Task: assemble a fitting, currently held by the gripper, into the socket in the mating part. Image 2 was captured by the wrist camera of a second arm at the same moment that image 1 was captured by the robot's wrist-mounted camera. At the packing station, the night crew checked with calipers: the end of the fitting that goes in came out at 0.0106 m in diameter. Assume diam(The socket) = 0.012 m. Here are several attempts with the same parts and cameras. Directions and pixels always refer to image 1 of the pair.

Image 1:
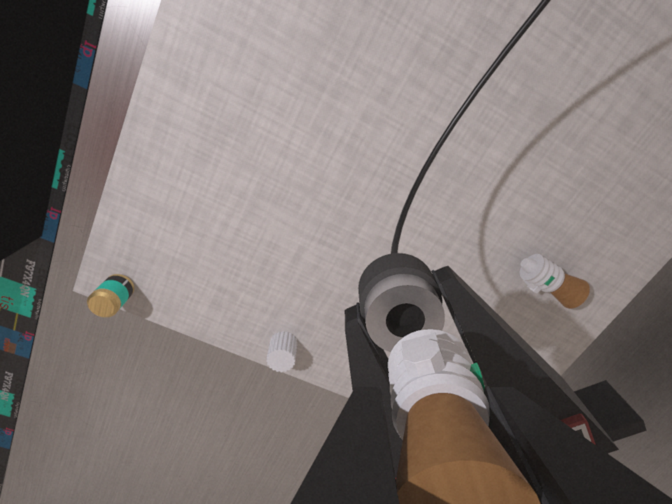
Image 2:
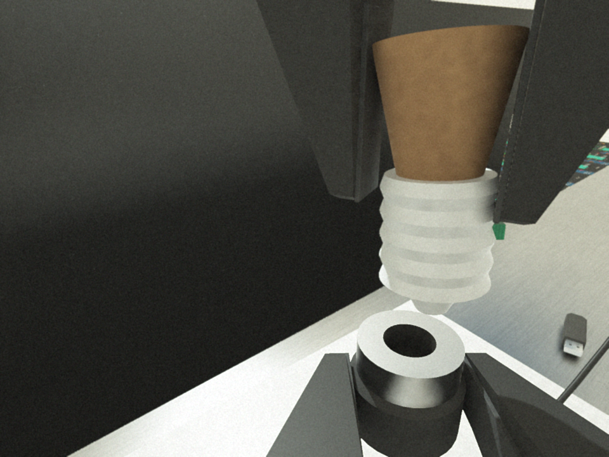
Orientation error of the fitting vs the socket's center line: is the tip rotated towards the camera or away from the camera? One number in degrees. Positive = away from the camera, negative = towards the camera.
+3.1

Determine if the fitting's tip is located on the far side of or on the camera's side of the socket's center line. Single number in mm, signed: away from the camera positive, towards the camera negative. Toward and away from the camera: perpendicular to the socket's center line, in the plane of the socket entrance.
+3.8
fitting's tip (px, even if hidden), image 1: (425, 350)
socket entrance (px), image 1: (405, 320)

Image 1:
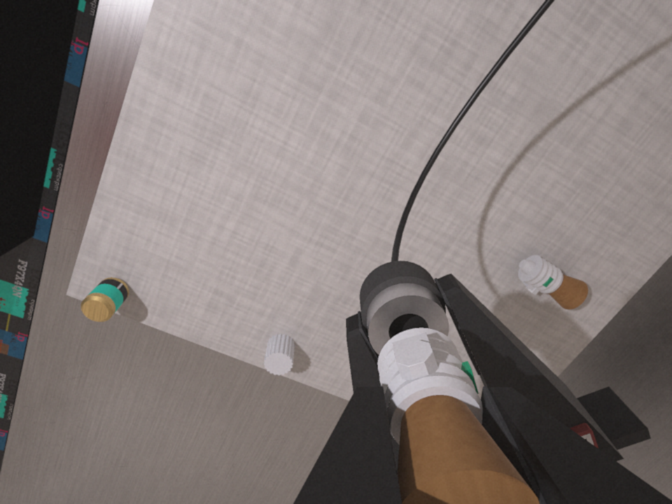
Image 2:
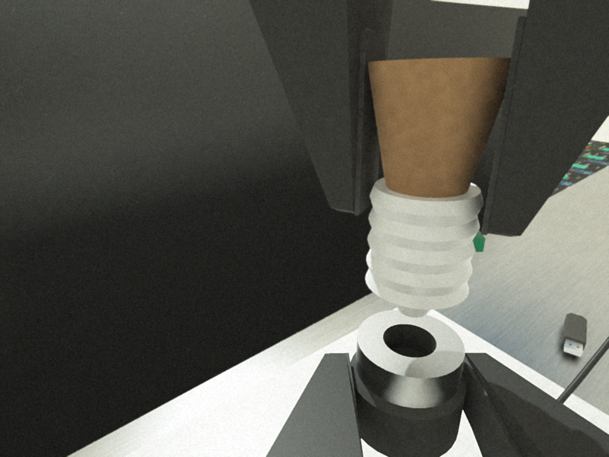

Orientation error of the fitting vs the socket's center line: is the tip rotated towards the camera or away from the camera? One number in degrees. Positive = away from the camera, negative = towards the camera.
0.0

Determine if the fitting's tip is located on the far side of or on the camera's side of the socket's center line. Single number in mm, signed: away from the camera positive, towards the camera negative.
0.0
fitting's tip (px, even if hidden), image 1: (413, 347)
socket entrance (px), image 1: (408, 331)

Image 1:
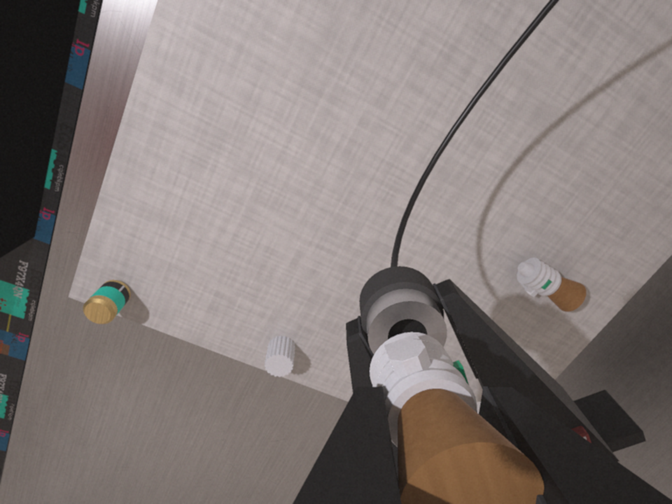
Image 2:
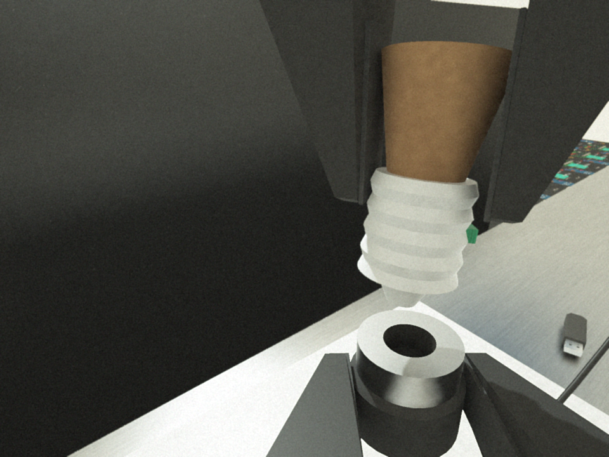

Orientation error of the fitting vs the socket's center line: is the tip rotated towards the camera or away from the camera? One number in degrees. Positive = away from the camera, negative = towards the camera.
+6.2
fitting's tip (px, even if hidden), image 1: (403, 356)
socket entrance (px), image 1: (407, 336)

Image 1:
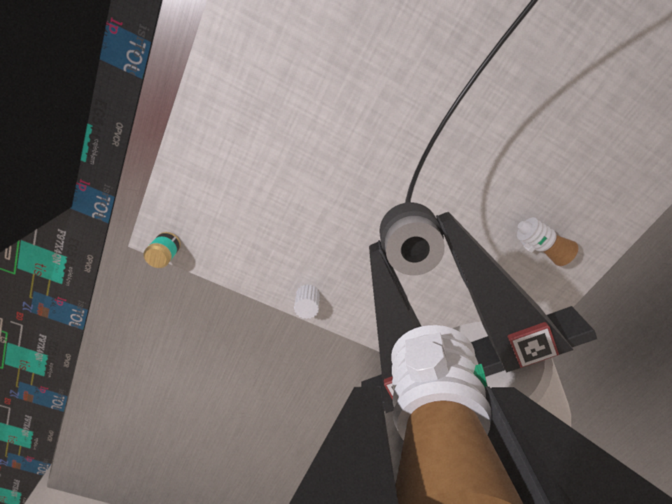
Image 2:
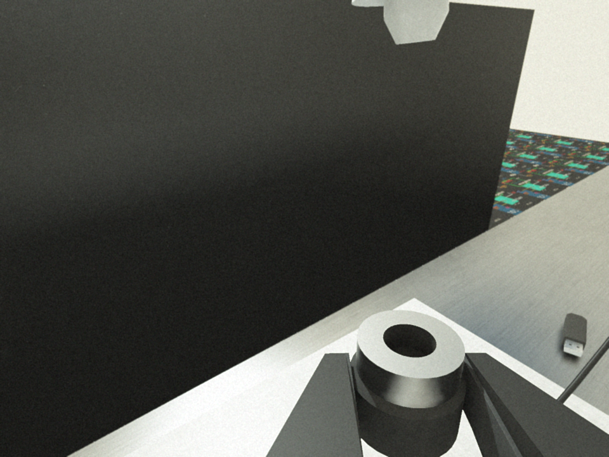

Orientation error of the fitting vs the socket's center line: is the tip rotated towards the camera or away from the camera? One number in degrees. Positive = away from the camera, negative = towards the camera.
-2.7

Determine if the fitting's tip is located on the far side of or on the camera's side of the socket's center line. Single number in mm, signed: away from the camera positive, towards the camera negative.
-1.5
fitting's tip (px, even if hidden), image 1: (429, 340)
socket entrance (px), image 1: (415, 249)

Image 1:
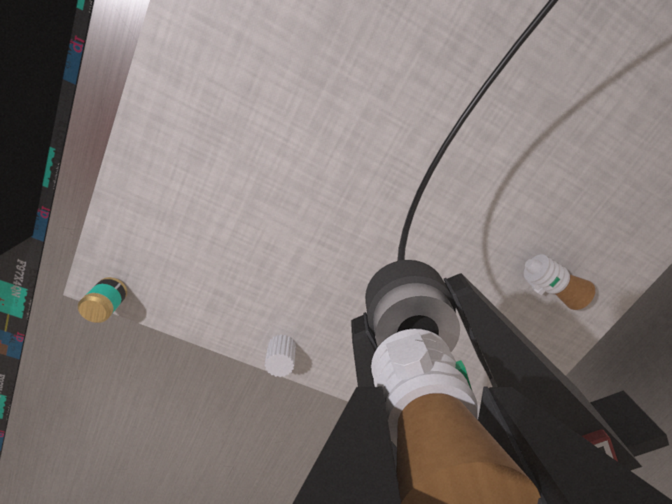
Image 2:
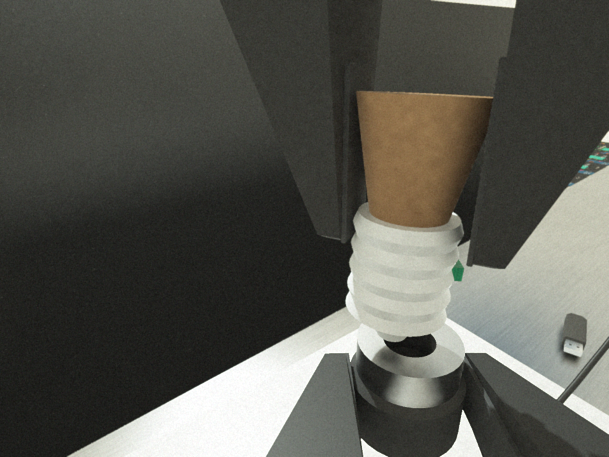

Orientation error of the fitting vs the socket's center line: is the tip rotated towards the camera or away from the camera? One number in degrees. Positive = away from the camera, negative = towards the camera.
+1.2

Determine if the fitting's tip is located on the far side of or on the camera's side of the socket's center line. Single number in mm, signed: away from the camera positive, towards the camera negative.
+2.1
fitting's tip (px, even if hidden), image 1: (406, 350)
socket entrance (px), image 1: (417, 333)
